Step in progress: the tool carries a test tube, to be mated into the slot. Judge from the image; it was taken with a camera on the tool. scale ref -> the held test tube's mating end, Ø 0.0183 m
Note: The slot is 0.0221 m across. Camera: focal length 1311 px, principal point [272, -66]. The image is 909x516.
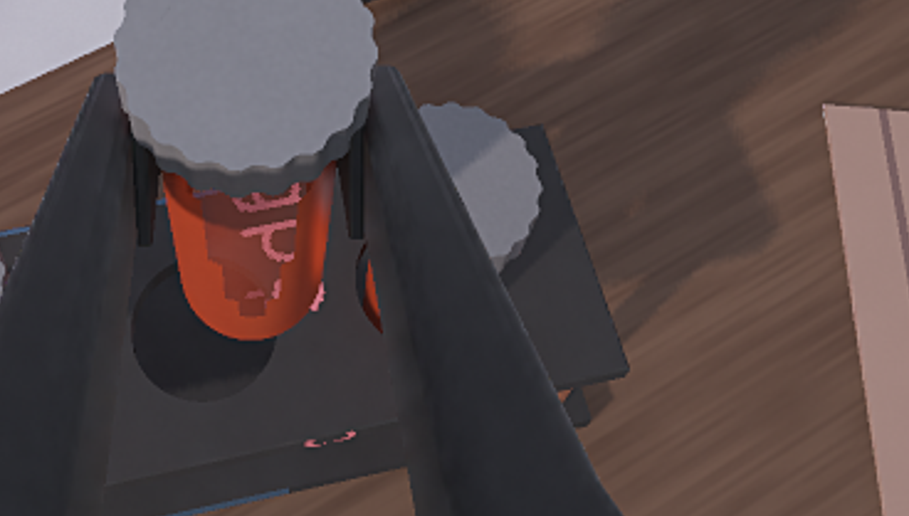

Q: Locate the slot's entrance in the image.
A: [204, 326]

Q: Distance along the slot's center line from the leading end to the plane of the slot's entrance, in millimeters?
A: 30 mm

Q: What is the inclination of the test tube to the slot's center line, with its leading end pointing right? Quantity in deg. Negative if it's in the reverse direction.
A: 0

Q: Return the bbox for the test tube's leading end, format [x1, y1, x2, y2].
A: [188, 209, 314, 334]

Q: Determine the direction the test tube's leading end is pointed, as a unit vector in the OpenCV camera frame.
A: [-0.01, 0.51, 0.86]

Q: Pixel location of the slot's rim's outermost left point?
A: [130, 336]

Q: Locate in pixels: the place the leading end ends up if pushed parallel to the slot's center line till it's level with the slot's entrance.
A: [256, 340]

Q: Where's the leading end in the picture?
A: [251, 270]

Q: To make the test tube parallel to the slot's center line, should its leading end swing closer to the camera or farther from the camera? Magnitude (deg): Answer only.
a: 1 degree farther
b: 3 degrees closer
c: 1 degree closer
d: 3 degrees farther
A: b

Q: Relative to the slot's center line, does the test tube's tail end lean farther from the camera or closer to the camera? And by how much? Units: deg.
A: Closer, 3 degrees

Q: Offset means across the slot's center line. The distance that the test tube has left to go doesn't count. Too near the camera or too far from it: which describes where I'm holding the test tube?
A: Too near the camera.
